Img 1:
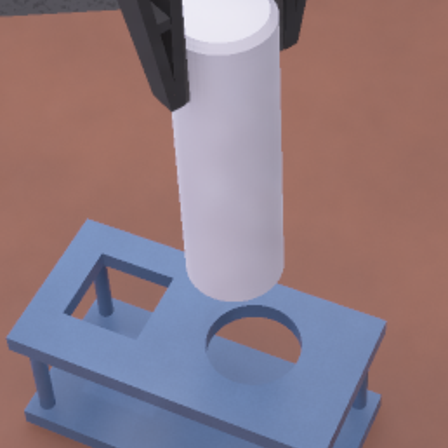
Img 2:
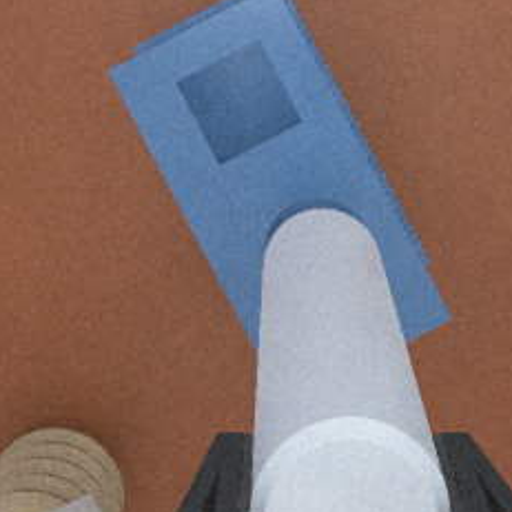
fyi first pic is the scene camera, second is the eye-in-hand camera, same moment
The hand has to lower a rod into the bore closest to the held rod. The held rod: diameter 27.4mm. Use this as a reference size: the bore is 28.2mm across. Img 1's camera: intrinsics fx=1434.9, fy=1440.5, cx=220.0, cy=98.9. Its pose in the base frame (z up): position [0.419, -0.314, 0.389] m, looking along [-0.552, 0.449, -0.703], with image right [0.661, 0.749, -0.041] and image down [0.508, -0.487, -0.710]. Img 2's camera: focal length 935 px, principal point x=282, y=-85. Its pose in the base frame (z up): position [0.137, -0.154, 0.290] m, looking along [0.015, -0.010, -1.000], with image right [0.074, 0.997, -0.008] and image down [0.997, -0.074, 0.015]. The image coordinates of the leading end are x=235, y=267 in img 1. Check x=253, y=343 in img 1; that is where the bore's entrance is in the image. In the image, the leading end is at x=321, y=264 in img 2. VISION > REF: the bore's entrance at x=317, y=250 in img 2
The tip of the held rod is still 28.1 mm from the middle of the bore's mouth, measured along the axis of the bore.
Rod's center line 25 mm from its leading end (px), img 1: x=231, y=207
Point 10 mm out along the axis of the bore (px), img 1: x=252, y=323
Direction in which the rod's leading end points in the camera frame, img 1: [0.04, 0.72, 0.69]
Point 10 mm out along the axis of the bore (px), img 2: x=318, y=265
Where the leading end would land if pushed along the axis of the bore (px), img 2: x=318, y=223
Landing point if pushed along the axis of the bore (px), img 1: x=238, y=327
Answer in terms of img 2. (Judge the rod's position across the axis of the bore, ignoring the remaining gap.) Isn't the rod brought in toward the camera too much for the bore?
Yes
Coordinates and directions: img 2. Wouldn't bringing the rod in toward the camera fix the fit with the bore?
No
